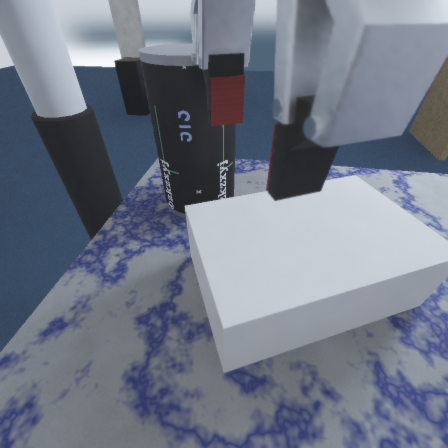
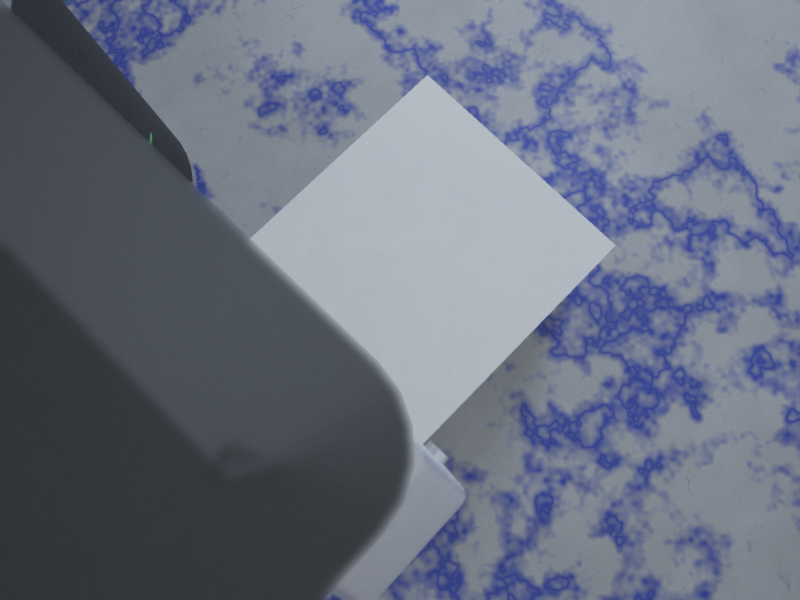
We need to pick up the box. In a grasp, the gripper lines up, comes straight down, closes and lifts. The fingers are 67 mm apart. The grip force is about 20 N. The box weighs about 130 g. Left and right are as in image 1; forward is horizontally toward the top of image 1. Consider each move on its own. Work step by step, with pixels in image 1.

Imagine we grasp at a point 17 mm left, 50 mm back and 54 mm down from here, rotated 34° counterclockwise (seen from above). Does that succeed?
Open fingertips: [164, 274] and [282, 359]
Their height above the table: 39 mm
Way in: clear.
The fingers overlap it by 8 mm from their tips.
They meet a corner or a slope.
That's too steep for friction to hold.
Answer: No.

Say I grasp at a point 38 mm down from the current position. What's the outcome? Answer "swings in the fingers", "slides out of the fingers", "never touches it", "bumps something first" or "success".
Open fingertips: [227, 183] and [274, 255]
Their height above the table: 55 mm
Way in: clear.
Between the pads: nothing. They close 8 mm short of it.
Answer: never touches it
